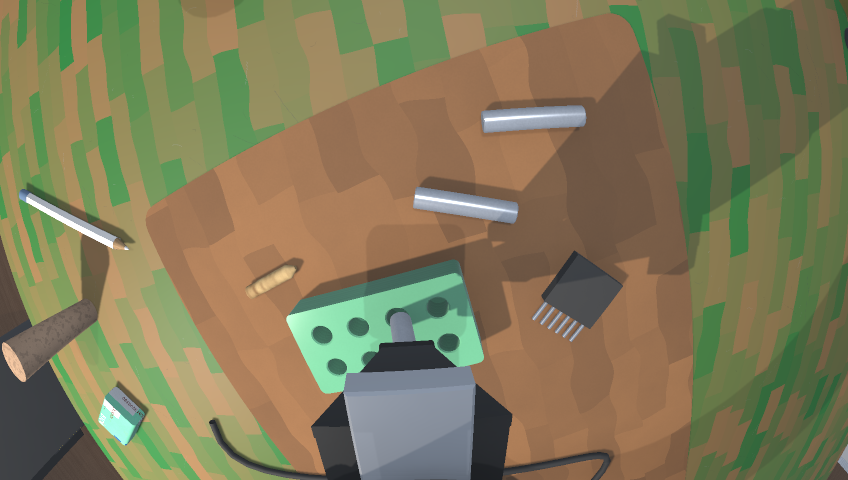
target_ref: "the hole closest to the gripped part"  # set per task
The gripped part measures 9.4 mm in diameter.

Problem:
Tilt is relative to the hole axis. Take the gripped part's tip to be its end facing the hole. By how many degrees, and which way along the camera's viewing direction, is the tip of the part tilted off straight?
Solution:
3.6° toward the camera
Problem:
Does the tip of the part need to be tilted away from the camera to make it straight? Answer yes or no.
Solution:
yes
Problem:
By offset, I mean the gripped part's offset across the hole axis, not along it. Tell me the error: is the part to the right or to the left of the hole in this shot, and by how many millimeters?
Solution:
To the right, 1.5 millimeters
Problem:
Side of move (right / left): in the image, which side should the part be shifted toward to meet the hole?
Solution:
Left
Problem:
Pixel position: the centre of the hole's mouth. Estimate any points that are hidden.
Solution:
(397, 318)
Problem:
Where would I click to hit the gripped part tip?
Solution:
(400, 320)
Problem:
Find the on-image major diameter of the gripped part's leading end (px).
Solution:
19
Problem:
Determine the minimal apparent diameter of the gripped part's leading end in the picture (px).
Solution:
16
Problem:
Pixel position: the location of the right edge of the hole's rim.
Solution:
(408, 320)
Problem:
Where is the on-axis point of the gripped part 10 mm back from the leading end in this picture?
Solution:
(402, 333)
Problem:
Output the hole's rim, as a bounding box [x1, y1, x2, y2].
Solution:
[386, 308, 408, 327]
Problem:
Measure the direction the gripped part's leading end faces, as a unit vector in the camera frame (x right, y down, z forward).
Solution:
[-0.15, -0.38, 0.91]
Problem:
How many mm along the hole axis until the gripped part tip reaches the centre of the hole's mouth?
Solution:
1.1 mm
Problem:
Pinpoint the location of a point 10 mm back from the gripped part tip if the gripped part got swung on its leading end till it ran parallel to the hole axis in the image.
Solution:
(398, 331)
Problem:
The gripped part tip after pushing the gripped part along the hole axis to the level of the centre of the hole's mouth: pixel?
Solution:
(400, 319)
